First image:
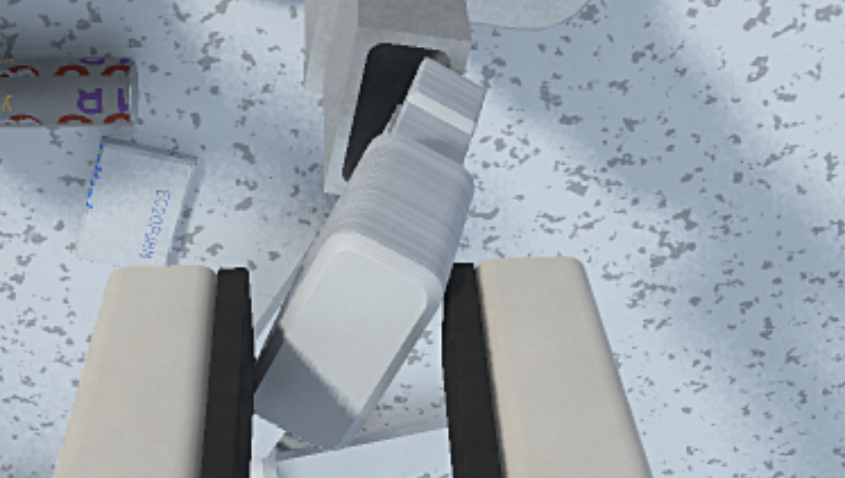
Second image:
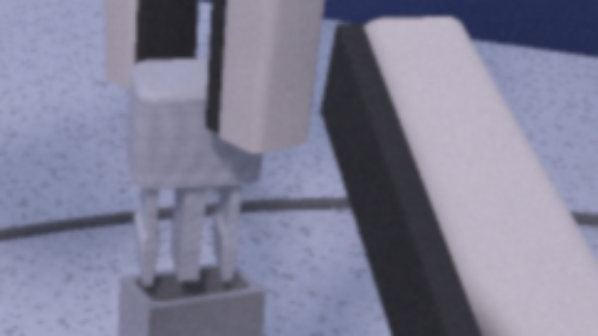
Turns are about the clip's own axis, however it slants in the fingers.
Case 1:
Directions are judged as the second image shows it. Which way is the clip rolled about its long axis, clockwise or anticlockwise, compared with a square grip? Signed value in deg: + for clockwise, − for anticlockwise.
26

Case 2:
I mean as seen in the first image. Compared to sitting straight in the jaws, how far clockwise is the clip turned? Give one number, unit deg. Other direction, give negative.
26
